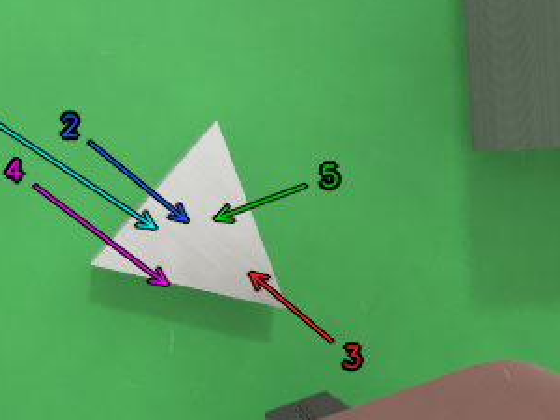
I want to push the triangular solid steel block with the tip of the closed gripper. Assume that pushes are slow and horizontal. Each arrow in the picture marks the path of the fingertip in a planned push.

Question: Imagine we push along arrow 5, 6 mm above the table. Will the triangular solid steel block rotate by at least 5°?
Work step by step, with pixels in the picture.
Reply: The push goes from (305, 185) to (216, 218).
In the picture, it goes mostly left.
The center of mass is at (194, 228).
The push's line passes through the center of mass.
Pushing left, through the center of mass, slides it with almost no turn.
Answer: No.
